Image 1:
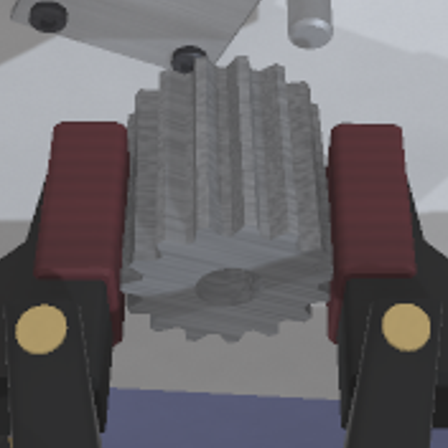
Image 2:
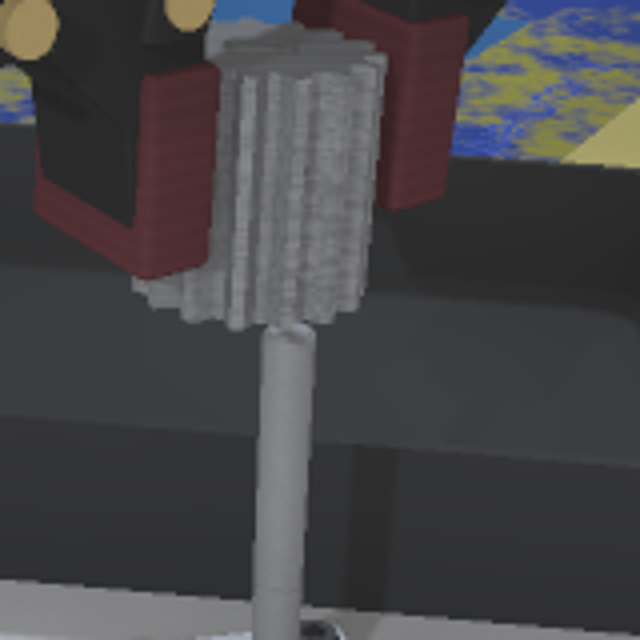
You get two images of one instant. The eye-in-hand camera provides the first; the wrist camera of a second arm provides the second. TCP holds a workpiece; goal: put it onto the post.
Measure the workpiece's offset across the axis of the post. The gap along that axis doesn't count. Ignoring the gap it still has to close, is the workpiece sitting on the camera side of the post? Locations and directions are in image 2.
Yes
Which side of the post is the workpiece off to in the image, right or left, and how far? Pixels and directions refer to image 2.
Left, 4.3 mm
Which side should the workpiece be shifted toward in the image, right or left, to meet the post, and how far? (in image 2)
Right, 4.3 mm
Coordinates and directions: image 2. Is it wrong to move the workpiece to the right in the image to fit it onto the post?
No
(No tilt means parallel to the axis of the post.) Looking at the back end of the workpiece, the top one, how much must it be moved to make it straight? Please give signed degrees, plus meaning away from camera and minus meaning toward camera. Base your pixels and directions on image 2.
-2°
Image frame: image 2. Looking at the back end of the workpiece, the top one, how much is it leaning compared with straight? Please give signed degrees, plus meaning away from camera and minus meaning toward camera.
+2°
